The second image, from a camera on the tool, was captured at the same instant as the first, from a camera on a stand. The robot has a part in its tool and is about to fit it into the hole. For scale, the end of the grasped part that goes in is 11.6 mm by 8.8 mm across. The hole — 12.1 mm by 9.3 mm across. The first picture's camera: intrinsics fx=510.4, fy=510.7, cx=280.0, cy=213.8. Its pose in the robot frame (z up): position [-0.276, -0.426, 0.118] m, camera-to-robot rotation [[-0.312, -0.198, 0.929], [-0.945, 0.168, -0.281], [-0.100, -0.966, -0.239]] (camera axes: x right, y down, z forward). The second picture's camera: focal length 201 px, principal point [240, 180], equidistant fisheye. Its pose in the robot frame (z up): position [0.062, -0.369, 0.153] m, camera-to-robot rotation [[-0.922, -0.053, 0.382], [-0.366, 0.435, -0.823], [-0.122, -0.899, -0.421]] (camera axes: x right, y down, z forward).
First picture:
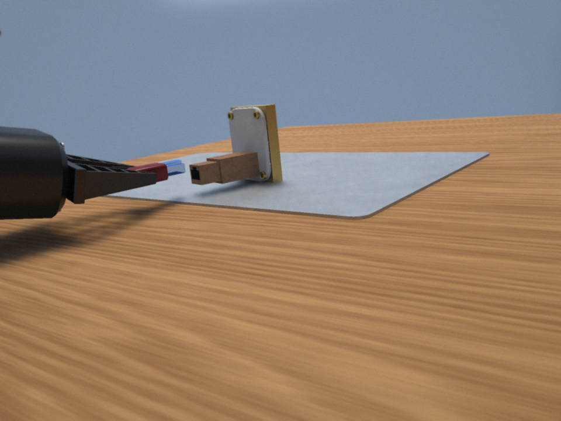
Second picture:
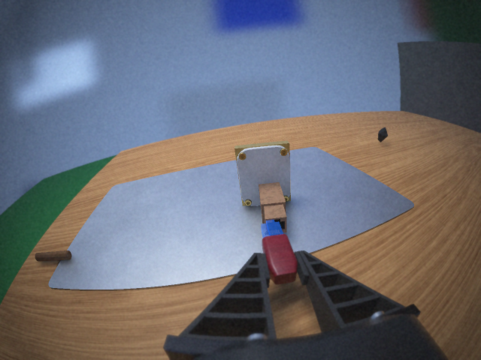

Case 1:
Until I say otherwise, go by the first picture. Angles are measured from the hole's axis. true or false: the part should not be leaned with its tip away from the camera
true
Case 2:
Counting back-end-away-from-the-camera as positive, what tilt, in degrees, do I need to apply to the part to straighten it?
5 degrees
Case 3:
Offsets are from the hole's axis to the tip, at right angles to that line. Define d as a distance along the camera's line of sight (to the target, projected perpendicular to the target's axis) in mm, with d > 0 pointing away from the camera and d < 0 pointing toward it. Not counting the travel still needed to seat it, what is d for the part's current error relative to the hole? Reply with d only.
3.9
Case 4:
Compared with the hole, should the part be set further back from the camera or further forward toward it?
Further forward
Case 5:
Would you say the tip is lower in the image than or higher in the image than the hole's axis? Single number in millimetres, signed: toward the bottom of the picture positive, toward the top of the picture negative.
-7.3
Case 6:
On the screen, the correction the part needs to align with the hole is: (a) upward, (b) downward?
(b) downward
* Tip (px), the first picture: [180, 167]
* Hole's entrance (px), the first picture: [195, 174]
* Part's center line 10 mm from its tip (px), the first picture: [168, 169]
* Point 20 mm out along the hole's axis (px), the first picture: [170, 180]
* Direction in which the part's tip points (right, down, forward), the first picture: [0.72, -0.24, 0.65]
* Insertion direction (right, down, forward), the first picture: [0.78, -0.23, 0.59]
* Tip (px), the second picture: [270, 226]
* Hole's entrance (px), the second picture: [276, 225]
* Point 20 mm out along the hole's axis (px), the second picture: [280, 245]
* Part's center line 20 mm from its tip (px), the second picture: [276, 247]
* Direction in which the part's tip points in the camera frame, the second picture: [-0.06, -0.42, 0.91]
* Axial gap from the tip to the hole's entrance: 8.1 mm
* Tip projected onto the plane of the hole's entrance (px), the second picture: [268, 219]
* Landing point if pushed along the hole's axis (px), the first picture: [190, 165]
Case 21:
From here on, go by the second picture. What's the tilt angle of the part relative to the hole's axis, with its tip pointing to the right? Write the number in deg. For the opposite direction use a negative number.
-5
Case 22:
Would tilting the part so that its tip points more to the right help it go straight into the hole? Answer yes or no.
yes
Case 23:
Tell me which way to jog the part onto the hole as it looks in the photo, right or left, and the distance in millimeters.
Right, 4.3 millimeters
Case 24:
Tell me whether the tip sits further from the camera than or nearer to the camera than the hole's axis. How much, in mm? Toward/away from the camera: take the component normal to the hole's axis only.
7.1 mm nearer
